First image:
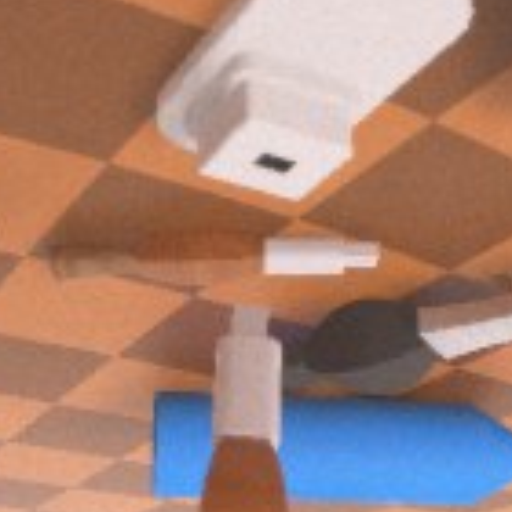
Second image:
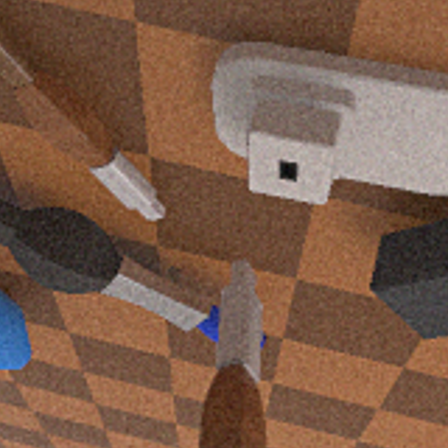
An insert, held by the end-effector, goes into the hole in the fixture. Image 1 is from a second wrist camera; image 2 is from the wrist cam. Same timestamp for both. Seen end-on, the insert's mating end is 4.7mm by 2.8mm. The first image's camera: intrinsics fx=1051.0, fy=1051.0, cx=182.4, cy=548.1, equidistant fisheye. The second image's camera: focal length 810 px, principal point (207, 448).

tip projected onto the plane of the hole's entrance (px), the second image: (275, 157)
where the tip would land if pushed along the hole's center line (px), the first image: (247, 166)
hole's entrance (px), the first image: (274, 163)
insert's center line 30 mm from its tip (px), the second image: (235, 412)
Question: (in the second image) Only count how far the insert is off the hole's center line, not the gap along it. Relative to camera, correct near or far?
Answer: Far
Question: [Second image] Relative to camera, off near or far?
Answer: Near
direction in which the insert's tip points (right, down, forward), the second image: [0.07, -0.89, 0.45]
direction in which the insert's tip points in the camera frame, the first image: [0.07, -0.89, 0.45]
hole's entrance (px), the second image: (288, 171)
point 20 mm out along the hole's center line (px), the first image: (278, 280)
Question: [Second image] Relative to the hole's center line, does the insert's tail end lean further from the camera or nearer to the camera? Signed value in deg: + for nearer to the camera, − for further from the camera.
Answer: 11.0
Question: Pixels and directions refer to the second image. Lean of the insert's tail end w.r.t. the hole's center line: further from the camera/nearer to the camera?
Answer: nearer
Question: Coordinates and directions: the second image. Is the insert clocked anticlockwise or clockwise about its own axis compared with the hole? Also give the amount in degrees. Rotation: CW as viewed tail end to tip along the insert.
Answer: Hard to tell from this view: somewhere between 1.0° anticlockwise and 33.0° anticlockwise. I'd look again from closer, or from another side.
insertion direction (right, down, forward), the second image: [0.26, -0.93, 0.28]
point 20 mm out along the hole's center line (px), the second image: (263, 260)
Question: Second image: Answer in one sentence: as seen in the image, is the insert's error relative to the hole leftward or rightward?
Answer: Its error is leftward.
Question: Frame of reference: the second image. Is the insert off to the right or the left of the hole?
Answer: It's off to the left.
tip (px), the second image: (243, 268)
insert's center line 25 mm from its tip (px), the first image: (244, 461)
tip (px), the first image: (250, 310)
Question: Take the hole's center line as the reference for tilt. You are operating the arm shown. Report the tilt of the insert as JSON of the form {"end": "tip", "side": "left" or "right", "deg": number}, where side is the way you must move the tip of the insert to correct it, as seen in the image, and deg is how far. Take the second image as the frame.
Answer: {"end": "tip", "side": "right", "deg": 10.0}
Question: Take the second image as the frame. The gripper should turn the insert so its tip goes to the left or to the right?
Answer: So the tip goes to the right.
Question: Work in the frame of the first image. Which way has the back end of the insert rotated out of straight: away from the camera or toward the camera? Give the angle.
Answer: Toward the camera, 14.6°
